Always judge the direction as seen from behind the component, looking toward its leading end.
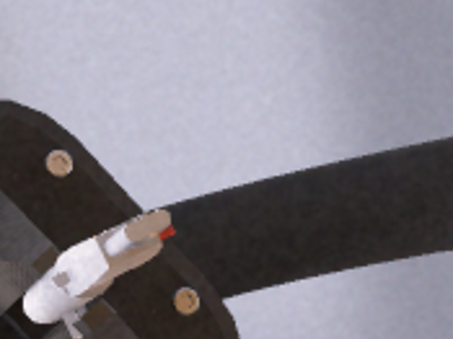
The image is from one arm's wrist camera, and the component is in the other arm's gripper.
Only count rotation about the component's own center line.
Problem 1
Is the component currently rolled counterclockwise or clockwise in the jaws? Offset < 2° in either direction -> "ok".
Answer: counterclockwise
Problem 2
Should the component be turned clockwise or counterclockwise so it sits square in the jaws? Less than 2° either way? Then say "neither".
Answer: clockwise
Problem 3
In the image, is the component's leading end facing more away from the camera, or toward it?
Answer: toward
